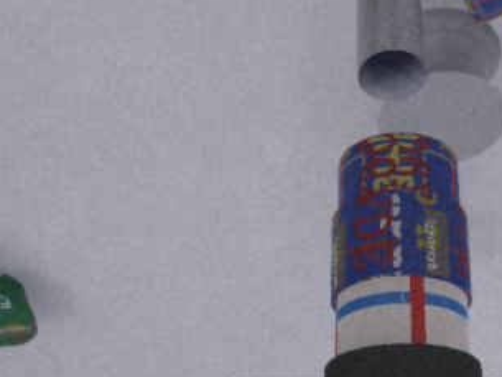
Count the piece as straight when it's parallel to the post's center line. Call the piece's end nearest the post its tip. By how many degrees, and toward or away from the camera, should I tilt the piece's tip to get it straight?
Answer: 8 degrees, away from the camera.

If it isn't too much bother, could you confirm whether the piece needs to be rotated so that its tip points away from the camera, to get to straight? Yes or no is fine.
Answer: Yes

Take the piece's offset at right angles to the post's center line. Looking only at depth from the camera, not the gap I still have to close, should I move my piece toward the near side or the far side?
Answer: Toward the near side.

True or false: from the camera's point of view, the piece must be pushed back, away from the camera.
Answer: False
